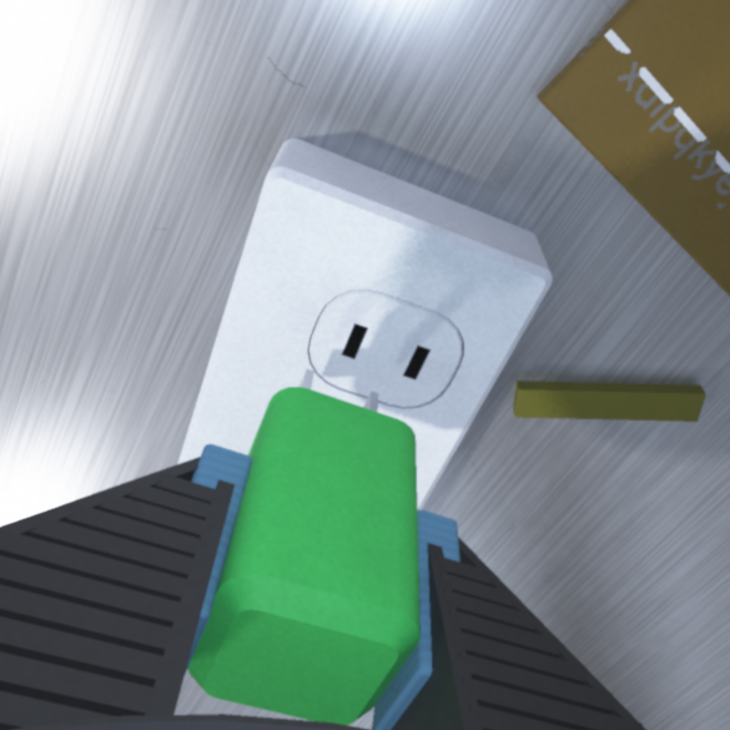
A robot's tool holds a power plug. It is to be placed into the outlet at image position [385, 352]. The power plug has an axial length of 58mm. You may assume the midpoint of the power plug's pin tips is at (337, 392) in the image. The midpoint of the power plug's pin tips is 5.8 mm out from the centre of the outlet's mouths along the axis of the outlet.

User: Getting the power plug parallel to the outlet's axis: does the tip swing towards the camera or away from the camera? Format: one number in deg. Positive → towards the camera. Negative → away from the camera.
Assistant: 0.0
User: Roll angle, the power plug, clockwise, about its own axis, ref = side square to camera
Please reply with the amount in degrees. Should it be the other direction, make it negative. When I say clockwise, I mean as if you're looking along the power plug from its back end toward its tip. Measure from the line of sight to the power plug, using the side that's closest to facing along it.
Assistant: +13.8
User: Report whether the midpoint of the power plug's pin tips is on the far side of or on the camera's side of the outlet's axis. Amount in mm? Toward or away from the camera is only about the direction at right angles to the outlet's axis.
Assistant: 6.3 mm to the far side
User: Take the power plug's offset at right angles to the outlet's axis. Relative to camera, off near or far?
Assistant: Far
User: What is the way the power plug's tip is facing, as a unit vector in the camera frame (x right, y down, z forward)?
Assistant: [0.00, -0.54, 0.84]
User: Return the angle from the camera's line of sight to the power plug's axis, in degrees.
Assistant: 35.5
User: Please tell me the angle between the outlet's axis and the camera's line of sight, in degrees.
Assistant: 31.9
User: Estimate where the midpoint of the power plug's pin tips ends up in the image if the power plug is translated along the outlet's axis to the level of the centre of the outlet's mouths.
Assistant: (339, 375)
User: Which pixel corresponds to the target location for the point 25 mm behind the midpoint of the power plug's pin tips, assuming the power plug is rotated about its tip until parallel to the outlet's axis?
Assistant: (324, 483)
